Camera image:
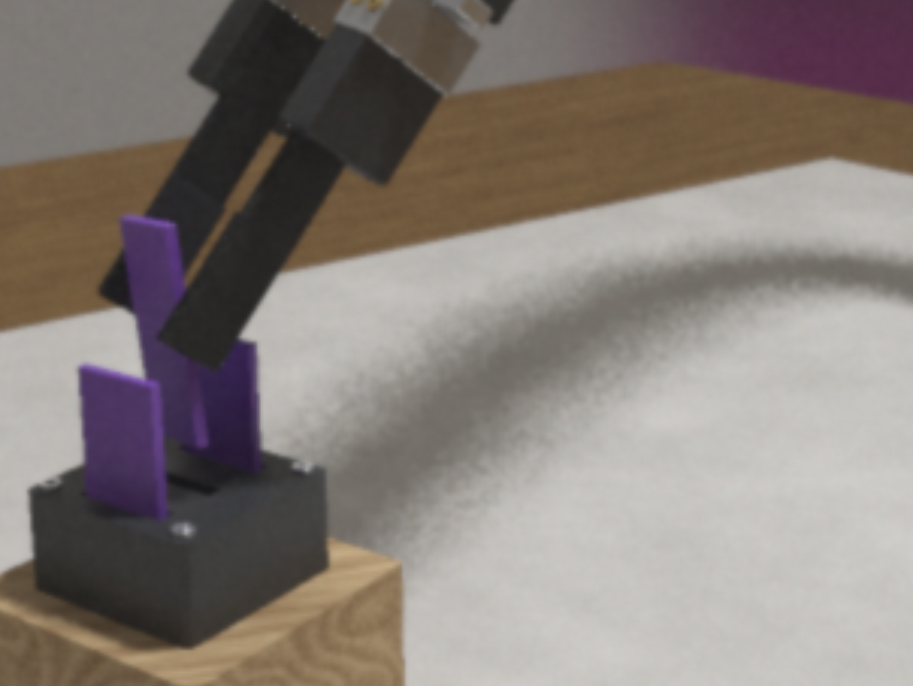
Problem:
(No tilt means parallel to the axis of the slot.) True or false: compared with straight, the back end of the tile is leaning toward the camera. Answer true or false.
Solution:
false

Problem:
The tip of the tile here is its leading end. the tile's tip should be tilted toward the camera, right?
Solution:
no

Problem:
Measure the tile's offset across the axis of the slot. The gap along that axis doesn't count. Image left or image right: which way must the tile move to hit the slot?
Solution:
Image left

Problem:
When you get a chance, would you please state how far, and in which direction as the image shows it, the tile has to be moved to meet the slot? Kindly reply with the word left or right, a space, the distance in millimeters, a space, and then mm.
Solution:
left 2.0 mm

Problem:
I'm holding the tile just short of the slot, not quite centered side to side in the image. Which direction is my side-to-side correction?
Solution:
Leftward.

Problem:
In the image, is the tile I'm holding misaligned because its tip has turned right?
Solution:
Yes

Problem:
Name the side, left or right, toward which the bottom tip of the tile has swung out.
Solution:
right
